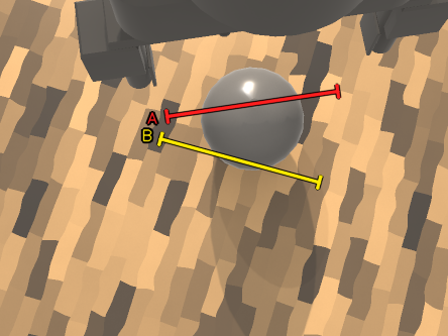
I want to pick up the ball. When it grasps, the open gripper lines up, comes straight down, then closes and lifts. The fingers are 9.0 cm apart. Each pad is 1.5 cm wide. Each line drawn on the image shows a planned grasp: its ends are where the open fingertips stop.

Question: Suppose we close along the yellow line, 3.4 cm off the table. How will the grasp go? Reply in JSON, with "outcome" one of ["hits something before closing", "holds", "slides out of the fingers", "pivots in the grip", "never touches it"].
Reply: {"outcome": "slides out of the fingers"}
